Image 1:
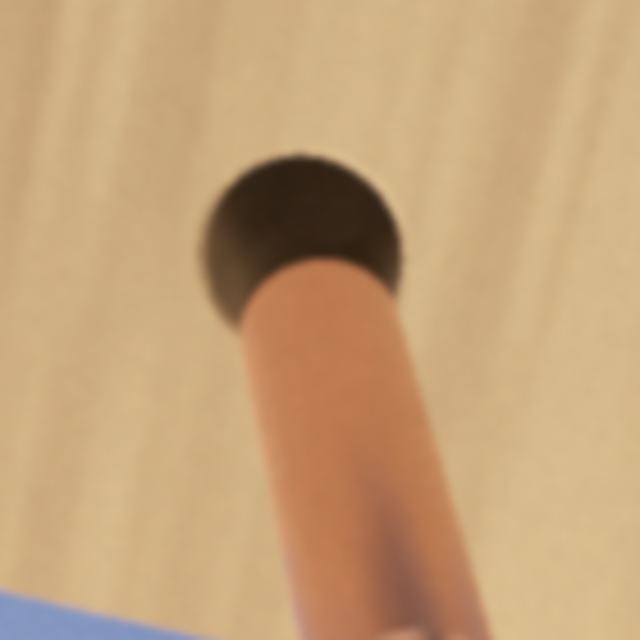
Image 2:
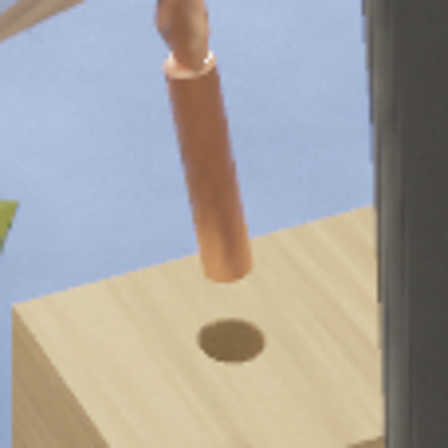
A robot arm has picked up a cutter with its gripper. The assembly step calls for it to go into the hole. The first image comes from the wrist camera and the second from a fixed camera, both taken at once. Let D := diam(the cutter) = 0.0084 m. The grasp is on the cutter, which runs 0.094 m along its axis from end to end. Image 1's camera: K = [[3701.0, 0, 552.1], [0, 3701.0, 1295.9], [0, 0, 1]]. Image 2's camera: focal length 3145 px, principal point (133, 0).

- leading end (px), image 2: (228, 270)
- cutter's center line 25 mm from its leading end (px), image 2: (205, 147)
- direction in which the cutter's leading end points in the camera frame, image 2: [0.16, 0.82, 0.55]
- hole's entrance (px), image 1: (303, 256)
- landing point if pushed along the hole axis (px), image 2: (225, 345)
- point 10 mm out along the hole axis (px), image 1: (293, 307)
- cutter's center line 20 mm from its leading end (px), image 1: (360, 500)
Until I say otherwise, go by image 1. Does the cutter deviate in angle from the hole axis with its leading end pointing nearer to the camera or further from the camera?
nearer
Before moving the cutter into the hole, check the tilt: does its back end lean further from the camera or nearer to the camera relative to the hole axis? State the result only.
further
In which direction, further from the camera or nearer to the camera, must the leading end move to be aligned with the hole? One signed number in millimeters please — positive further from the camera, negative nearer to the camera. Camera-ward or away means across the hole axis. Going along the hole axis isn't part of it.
+0.7
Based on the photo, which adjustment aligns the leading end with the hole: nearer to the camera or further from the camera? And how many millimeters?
0.7 mm further
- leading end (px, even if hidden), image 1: (319, 332)
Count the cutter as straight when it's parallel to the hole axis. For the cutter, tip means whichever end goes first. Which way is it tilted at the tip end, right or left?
left
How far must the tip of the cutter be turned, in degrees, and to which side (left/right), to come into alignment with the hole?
10 degrees, right
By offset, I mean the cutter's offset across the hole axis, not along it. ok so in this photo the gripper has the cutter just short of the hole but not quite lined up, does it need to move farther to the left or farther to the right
farther to the left
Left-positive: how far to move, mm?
1.6 mm
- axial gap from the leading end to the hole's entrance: 15.6 mm
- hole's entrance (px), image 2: (231, 340)
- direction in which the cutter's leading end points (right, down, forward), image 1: [-0.15, -0.60, 0.79]
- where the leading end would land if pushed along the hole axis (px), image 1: (334, 251)
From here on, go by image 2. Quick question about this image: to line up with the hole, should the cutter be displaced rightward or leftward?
It should be displaced rightward.
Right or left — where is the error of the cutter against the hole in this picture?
Left
